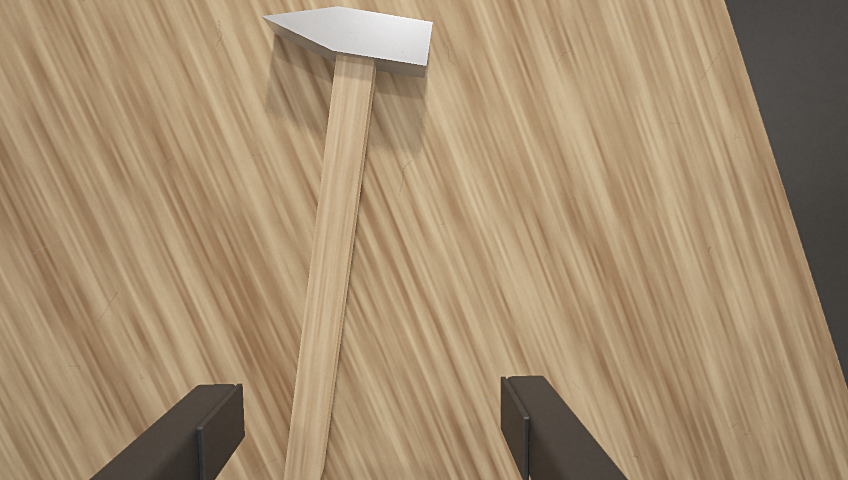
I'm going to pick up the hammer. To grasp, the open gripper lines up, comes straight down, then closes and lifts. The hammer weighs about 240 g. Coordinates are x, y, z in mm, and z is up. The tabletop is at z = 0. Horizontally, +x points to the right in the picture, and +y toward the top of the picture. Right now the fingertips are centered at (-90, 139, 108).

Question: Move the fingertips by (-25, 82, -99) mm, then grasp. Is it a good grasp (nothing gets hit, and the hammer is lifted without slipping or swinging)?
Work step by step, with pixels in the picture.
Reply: Open fingertips: (260, 163) and (411, 163)
Their height above the table: 9 mm
Way in: clear.
The fingers overlap it by 7 mm from their tips.
Width at the pads: 21 mm
Once gripped, the pads press on it head-on.
Weight: about 240 g
Center of mass: (359, 79), 43 mm horizontally from the middle of where it's gripped
The pads can hold that.
Answer: Yes.

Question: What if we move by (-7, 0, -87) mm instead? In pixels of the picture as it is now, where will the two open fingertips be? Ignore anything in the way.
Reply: (293, 327) and (447, 324)

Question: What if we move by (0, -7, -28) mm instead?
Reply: (273, 392) and (484, 386)

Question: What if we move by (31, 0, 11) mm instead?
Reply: (345, 426) and (619, 418)

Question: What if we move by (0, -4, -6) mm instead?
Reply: (251, 414) and (495, 407)

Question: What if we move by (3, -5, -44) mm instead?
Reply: (292, 369) and (483, 364)

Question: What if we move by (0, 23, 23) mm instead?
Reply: (206, 361) and (521, 353)

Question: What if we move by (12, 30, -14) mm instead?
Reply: (293, 300) and (526, 296)

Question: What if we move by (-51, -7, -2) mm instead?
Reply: (74, 434) and (334, 426)
